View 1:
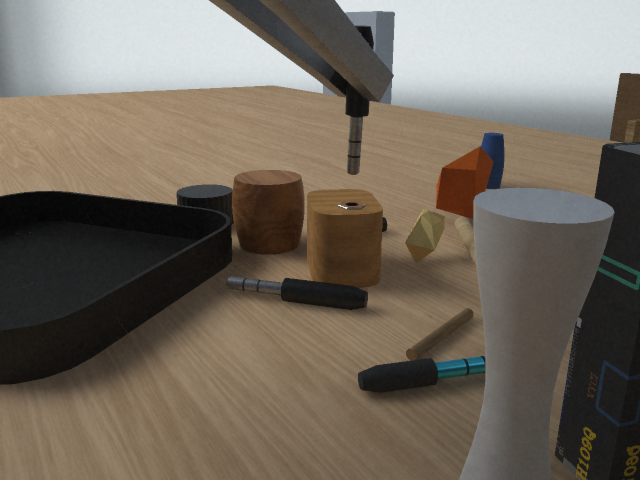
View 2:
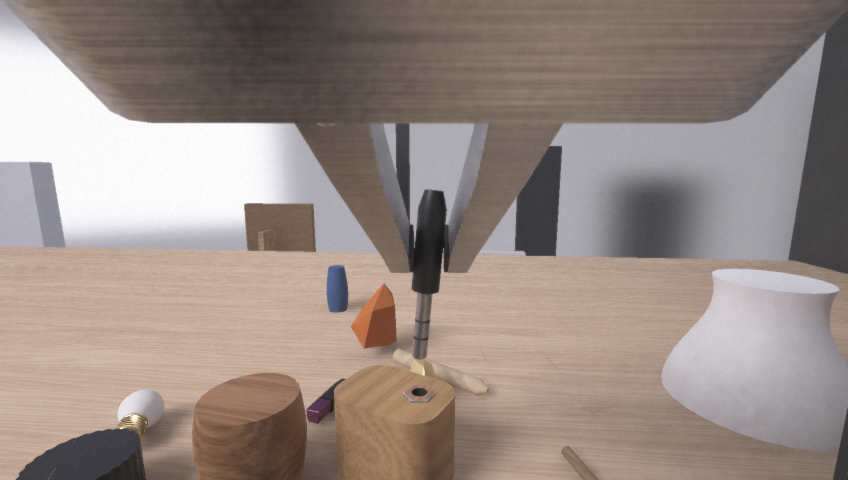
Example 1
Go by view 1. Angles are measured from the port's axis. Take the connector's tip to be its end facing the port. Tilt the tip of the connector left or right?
Right

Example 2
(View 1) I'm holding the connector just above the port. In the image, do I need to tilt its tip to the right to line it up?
Yes

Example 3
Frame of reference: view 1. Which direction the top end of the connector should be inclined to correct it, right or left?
It should be inclined to the left.

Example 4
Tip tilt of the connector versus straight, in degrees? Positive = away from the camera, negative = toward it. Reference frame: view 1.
+4°
